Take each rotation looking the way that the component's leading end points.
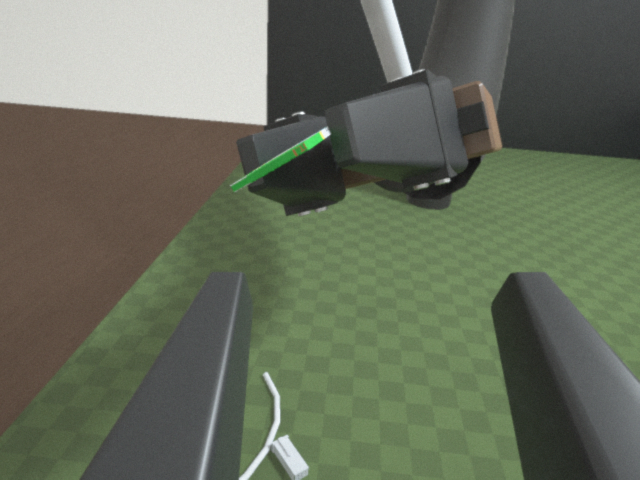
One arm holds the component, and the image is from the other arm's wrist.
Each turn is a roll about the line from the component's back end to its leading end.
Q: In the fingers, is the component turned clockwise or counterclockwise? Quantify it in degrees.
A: 12° clockwise
